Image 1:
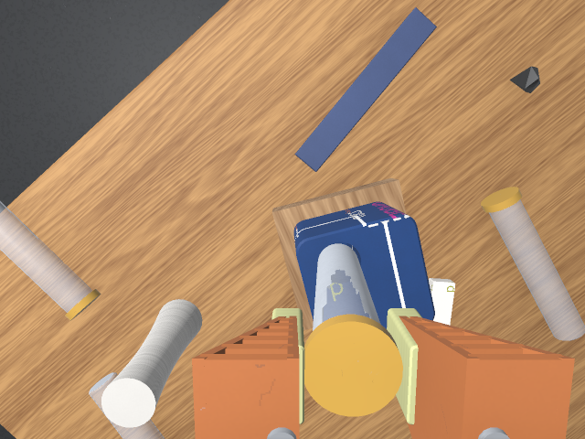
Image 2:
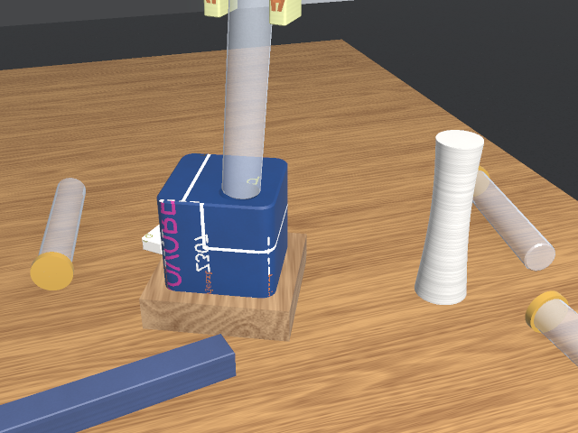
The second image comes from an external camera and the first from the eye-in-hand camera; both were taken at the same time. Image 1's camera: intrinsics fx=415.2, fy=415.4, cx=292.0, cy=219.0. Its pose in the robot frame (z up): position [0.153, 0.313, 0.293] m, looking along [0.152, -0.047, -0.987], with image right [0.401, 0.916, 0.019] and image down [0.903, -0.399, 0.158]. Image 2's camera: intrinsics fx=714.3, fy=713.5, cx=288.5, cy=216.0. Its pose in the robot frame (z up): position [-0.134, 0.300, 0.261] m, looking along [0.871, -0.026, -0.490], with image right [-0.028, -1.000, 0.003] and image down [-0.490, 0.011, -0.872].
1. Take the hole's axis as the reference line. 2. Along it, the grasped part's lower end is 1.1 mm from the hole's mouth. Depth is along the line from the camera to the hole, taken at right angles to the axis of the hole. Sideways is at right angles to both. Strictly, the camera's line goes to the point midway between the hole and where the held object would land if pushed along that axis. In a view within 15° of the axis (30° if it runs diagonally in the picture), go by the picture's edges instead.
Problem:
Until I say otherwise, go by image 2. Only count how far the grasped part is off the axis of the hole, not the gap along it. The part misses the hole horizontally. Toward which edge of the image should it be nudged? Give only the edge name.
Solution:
left
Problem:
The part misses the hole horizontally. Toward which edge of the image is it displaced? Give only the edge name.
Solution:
right
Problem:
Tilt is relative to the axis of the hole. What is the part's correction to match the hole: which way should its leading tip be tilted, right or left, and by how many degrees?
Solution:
Right, 4 degrees
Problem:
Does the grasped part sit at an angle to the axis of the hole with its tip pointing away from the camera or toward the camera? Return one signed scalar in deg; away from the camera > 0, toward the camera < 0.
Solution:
4
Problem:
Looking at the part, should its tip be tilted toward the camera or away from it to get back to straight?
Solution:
toward
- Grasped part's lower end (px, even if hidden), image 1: (338, 263)
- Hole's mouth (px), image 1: (340, 262)
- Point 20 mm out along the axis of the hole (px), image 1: (345, 273)
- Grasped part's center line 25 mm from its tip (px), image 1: (339, 275)
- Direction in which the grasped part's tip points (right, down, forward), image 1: [0.08, -0.13, 0.99]
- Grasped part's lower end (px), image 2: (241, 190)
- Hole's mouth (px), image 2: (239, 191)
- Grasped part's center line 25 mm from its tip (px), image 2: (243, 149)
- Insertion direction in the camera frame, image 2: [0.00, 0.87, 0.49]
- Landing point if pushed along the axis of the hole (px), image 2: (241, 191)
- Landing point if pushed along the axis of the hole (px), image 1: (337, 262)
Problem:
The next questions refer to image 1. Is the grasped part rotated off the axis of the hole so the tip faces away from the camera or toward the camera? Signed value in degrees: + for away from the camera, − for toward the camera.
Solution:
4
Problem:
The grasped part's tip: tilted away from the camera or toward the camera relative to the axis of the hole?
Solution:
Away
